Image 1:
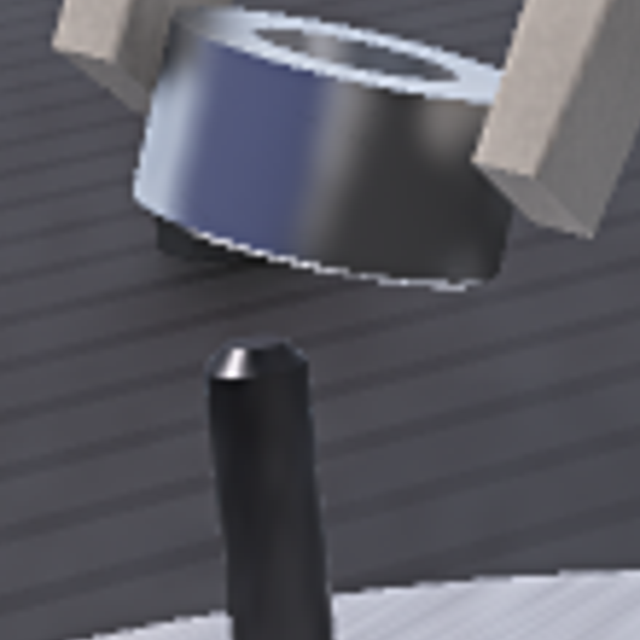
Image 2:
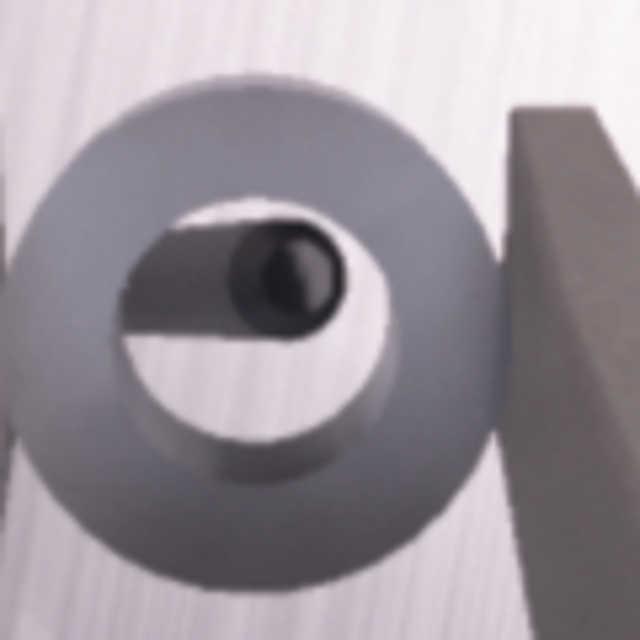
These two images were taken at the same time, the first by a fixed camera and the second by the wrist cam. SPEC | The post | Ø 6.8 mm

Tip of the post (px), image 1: (252, 342)
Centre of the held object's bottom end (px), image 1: (315, 234)
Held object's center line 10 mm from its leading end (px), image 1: (350, 81)
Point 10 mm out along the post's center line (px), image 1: (237, 189)
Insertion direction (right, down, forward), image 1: [0.11, 0.96, 0.26]
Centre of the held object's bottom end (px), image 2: (254, 309)
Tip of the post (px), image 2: (296, 278)
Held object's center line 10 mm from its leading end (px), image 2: (254, 338)
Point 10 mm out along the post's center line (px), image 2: (357, 277)
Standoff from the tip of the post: 7 mm
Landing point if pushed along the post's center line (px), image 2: (217, 309)
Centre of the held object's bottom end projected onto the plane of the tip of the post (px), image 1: (324, 336)
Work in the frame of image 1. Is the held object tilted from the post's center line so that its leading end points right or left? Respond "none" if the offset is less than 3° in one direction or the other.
Left
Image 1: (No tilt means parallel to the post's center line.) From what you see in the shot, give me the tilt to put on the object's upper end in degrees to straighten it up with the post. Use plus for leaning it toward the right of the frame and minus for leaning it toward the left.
-18°
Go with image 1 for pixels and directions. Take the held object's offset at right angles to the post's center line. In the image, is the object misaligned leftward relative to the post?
No
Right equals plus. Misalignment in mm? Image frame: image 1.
5 mm
